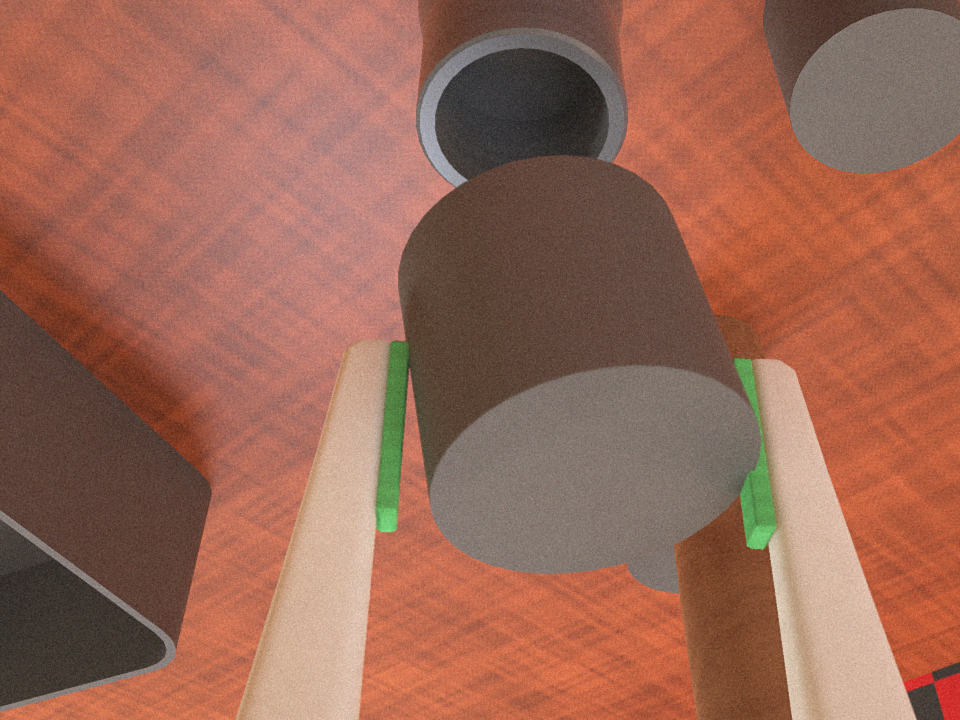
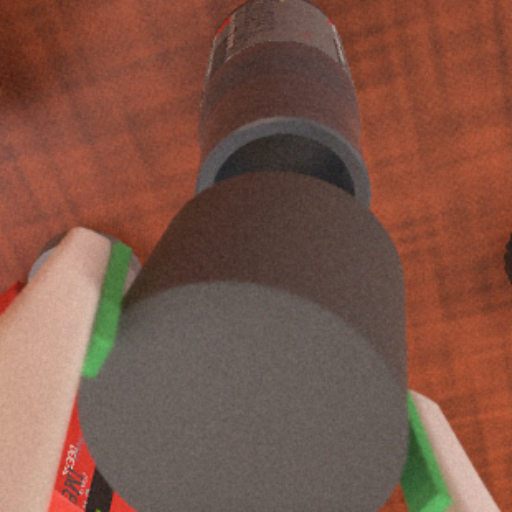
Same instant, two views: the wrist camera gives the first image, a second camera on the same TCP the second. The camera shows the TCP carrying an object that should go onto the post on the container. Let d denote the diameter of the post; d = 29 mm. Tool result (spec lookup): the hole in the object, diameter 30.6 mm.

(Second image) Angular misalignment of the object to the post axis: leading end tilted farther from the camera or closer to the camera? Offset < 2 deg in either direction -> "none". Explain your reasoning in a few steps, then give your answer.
Leading end at [275, 291]
30 mm back along its center line: [239, 423]
If it were straight, that would be at [279, 447]
The difference has a component of 21.9 px closer to the camera
At about 7.22 px/mm, that's 21.9 / 7.22 = 3.0 mm
Its rear end leans asin(3.0 / 30) = 6° that way, so its leading end points farther from the camera
Final answer: farther
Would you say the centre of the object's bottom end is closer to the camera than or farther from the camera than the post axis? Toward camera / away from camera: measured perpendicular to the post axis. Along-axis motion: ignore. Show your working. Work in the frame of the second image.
The second image: leading end at [275, 291], post at [282, 203]
The first image: leading end at [538, 269], post at [521, 125]
Let g be the gap along the axis, d the offset away from the second image's camera, and s the offset to the right in the second image
s ≈ -1.4 mm
In the second image it looks 11.6 mm out along the axis: 0.44 g + 0.9 d + 0.01 s = 11.6
In the first image it looks 16.7 mm out along the axis: 0.57 g - 0.73 d + 0.39 s = 16.7
Solving: g = 28.8 mm, d = -1.2 mm
Final answer: closer
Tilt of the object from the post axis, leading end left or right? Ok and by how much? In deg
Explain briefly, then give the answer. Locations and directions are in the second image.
Leading end at [275, 291]
30 mm back along its center line: [239, 423]
If it were straight, that would be at [279, 447]
The difference has a component of 39.3 px left
At about 9.73 px/mm, that's 39.3 / 9.73 = 4.0 mm
Its rear end leans asin(4.0 / 30) = 8° that way, so its leading end points right
Final answer: 8 deg right
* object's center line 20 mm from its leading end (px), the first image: [573, 395]
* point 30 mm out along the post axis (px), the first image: [523, 272]
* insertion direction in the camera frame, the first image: [0.02, -0.72, 0.69]
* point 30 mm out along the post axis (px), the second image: [286, 303]
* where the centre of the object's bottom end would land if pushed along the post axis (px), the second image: [273, 196]
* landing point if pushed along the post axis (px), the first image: [535, 128]
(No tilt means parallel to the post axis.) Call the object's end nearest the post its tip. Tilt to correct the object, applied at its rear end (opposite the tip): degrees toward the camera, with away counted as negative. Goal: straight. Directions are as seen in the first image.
2°
